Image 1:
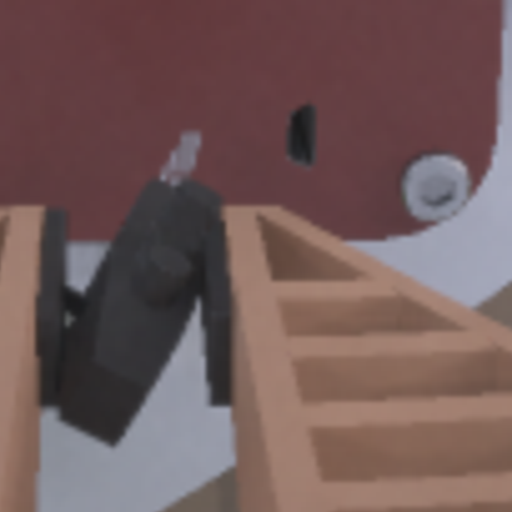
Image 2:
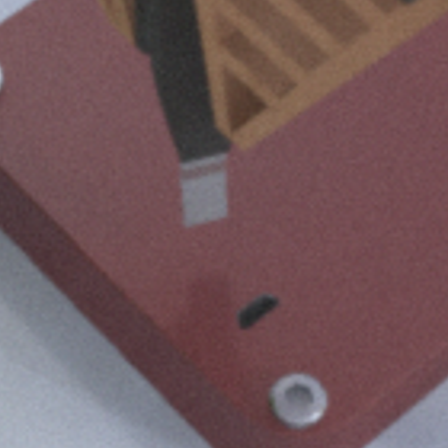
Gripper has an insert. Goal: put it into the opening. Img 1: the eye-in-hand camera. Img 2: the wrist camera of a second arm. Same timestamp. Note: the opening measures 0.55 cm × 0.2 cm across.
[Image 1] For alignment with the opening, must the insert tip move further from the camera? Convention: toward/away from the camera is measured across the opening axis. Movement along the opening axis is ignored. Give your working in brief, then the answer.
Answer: Image 1: tip at [181, 154], opening at [301, 136]
Image 2: tip at [204, 217], opening at [256, 310]
Let g be the gap along the axis, d the offset away from image 1's camera, and s the offset to the right in image 1
s ≈ -10.0 mm
In image 1 it looks -0.8 mm out along the axis: 0.37 g + 0.93 d + 0.09 s = -0.8
In image 2 it looks 8.9 mm out along the axis: 0.5 g - 0.76 d - 0.41 s = 8.9
Solving: g = 6.1 mm, d = -2.3 mm
=> Yes

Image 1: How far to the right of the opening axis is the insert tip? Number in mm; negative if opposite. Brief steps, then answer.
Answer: Tip at [181, 154], opening at [301, 136]
Gap along the axis ≈ 5.9 mm
Pushed straight in, it lands at [180, 128]
Its miss has a component of 118.6 px to the left
Scale that way ≈ 11.84 px/mm
Offset = 118.6 / 11.84 = 10.0 mm
=> -10.0

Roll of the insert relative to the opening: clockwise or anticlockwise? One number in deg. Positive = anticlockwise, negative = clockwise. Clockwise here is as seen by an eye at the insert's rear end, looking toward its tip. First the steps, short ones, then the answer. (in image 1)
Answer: Across its tip, its midline runs from [174, 150] to [189, 158]
Matched to the opening, that would run from [173, 153] to [190, 154]
So it's rolled about 27° clockwise
=> -27

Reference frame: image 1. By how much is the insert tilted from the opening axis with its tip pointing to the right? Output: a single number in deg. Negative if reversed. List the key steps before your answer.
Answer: Tip at [181, 154]
30 mm back along its center line: [128, 326]
If it were straight, that would be at [192, 322]
The difference has a component of 63.5 px to the left
At about 15.43 px/mm, that's 63.5 / 15.43 = 4.1 mm
Its rear end leans asin(4.1 / 30) = 8° that way, so its tip points to the right
=> 8
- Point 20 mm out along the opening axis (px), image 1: [325, 232]
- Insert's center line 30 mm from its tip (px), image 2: [193, 15]
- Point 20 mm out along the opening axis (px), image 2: [276, 211]
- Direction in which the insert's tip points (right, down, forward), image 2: [0.10, 0.44, 0.89]
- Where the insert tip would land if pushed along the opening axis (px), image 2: [200, 246]

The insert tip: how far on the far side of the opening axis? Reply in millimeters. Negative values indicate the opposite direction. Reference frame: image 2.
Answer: 7.2

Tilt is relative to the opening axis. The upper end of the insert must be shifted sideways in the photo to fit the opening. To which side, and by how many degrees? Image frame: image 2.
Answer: Right, 7°

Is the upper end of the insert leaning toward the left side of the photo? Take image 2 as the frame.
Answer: Yes
